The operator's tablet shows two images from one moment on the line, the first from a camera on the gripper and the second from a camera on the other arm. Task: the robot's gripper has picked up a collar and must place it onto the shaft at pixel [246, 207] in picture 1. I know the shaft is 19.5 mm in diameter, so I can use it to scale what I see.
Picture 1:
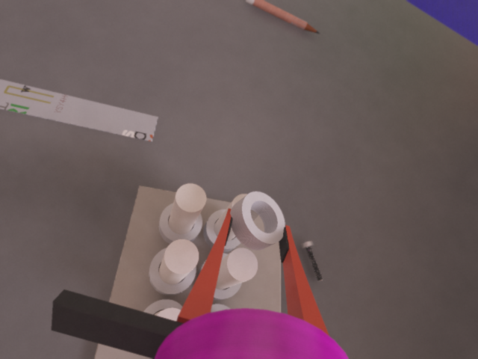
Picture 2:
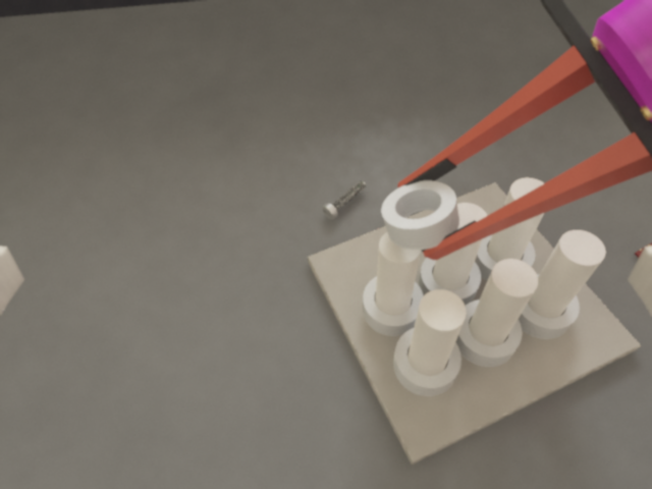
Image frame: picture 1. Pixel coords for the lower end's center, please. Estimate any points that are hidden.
(251, 224)
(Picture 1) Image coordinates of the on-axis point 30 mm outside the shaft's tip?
(262, 189)
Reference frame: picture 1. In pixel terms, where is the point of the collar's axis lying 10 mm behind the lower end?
(261, 218)
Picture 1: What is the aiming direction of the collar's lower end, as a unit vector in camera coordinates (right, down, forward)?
[-0.58, 0.47, 0.67]
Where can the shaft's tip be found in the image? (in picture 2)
(400, 245)
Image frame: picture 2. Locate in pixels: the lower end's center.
(422, 225)
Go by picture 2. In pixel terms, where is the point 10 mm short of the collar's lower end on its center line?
(419, 208)
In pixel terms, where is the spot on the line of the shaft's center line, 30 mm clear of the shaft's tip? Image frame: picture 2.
(405, 204)
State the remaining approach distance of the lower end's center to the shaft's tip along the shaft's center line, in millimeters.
6 mm
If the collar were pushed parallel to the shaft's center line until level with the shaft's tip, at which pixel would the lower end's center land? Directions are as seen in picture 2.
(421, 232)
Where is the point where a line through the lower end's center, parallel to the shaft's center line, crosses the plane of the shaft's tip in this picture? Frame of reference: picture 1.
(248, 226)
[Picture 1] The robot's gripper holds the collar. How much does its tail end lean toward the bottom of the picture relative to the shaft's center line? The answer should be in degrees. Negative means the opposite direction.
-7
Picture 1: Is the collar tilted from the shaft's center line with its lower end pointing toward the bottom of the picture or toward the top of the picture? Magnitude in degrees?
7° down
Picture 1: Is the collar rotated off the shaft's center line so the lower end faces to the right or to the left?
left
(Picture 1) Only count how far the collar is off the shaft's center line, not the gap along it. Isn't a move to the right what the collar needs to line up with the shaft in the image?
No
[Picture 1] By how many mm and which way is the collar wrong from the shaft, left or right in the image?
2 mm right
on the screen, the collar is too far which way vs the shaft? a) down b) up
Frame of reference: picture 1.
a
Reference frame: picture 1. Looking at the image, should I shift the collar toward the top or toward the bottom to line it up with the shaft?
Shift it toward the top of the image.
